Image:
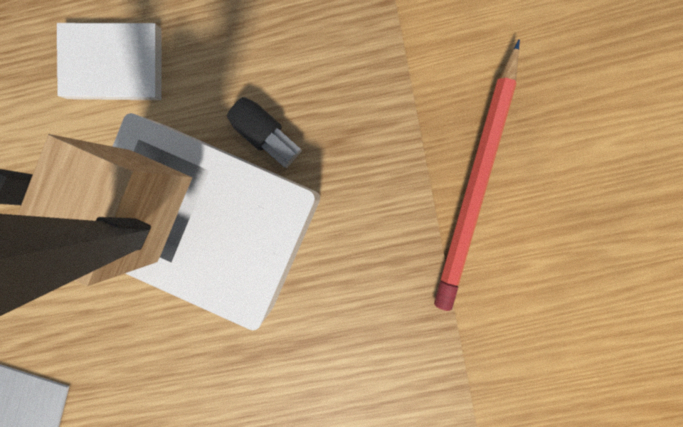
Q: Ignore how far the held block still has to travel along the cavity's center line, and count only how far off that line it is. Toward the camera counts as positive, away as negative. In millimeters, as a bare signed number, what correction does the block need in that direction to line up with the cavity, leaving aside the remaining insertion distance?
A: -1

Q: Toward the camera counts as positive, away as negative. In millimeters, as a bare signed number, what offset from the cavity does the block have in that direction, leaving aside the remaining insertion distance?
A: 1

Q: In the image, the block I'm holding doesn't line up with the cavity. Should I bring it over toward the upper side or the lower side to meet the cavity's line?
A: upper

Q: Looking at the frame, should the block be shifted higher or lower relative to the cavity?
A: Higher

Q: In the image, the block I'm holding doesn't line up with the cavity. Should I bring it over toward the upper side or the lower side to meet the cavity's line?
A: upper
